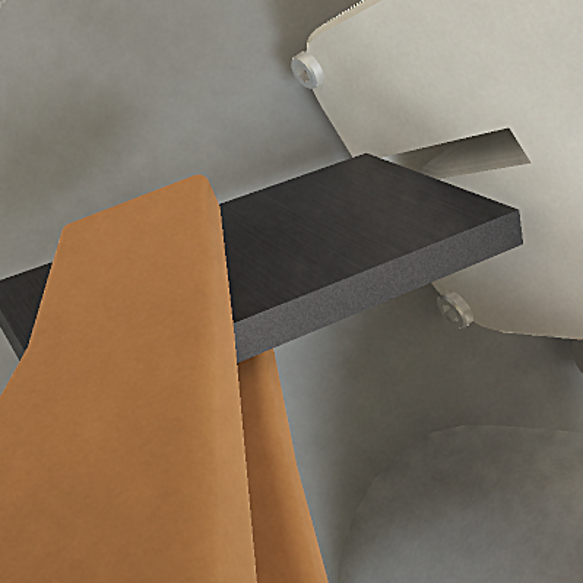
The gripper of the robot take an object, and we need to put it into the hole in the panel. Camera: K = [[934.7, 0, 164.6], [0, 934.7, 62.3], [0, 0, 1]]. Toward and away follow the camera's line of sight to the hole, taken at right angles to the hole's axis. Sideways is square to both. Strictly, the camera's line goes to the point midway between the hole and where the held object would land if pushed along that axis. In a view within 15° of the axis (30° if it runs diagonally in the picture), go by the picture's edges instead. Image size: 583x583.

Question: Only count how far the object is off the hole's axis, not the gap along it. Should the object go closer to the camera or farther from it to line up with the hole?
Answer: Closer

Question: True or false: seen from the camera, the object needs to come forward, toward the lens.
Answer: True

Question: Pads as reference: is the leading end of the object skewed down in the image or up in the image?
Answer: Down

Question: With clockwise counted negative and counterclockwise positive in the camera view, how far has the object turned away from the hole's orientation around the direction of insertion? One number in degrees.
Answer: -20°

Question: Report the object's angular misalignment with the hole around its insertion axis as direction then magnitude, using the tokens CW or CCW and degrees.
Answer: CW 20

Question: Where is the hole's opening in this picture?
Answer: (445,160)

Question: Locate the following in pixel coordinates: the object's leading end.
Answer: (437,193)

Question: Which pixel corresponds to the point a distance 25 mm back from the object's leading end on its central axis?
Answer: (297,245)

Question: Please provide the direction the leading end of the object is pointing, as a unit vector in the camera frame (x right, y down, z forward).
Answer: [0.90, -0.26, 0.34]

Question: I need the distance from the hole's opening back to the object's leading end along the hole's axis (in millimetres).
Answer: 3.5

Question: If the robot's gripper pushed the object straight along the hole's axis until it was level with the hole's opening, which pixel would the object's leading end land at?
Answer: (453,181)
